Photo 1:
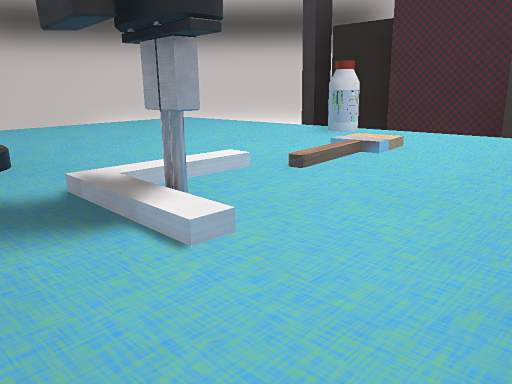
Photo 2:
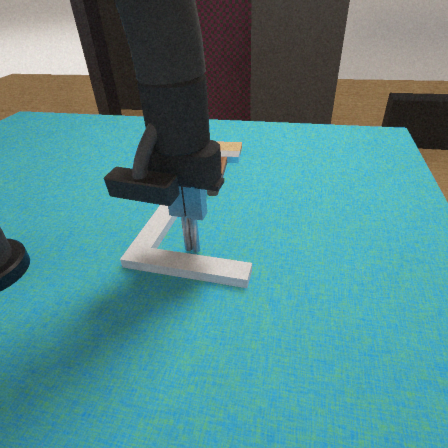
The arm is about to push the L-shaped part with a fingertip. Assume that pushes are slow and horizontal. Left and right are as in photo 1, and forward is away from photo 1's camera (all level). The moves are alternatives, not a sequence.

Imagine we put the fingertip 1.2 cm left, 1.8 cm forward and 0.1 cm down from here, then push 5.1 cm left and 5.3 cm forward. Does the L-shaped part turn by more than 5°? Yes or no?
No

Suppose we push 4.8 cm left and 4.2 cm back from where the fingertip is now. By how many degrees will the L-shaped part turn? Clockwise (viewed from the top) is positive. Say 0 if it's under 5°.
15

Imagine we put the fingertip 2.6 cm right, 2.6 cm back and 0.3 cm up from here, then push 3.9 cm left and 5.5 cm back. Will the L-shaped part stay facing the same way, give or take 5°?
No

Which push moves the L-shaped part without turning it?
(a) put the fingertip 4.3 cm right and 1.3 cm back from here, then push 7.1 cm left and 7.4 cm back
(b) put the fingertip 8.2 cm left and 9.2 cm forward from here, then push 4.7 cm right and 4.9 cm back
(b)

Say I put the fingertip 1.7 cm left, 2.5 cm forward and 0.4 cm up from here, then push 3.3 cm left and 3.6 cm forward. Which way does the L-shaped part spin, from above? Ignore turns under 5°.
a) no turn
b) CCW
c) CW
a

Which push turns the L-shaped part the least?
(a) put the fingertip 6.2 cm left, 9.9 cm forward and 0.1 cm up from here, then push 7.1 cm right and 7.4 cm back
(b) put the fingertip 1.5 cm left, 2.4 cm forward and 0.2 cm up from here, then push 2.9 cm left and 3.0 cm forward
(b)

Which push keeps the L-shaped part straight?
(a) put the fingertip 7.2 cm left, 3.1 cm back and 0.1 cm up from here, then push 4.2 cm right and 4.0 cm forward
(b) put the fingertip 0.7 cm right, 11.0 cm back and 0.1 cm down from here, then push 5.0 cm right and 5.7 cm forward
(a)

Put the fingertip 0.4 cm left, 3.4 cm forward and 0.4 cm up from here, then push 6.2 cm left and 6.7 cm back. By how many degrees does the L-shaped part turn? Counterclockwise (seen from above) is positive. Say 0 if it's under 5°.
0

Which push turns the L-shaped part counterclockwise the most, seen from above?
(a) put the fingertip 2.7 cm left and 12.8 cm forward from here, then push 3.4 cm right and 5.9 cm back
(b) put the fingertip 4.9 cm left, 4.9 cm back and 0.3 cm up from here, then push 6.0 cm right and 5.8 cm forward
(b)
